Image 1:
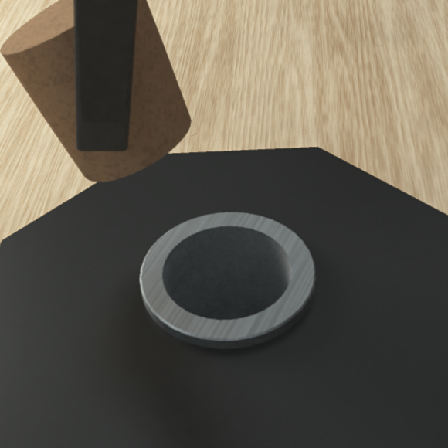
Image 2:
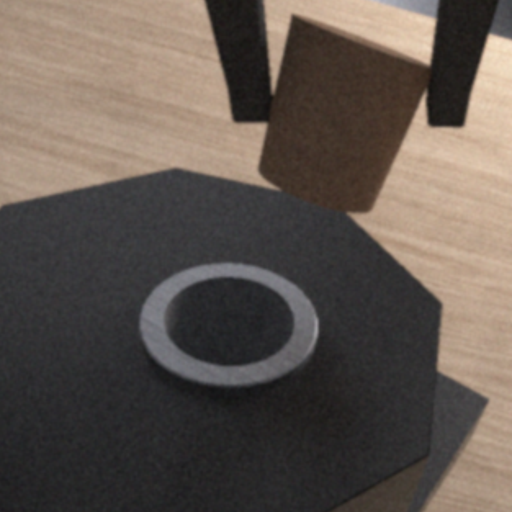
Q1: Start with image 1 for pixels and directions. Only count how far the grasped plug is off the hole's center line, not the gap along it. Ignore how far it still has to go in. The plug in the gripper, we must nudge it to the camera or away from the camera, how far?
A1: To the camera, 16.4 mm.
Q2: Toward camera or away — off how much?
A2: 16.4 mm away from the camera.
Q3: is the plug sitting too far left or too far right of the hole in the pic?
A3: too far left
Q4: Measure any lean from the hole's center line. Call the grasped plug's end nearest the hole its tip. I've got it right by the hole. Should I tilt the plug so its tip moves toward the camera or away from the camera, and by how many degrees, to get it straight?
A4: Tip away from the camera, 12°
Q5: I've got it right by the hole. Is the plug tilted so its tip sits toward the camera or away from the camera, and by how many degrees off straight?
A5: Tip toward the camera, 12°
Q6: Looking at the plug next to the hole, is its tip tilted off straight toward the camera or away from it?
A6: Its tip is tilted off toward the camera.
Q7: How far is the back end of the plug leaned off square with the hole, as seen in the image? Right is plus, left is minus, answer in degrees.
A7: -17°
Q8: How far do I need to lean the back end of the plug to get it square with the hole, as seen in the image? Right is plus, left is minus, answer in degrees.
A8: 17°
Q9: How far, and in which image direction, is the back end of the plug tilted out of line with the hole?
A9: 17° to the left
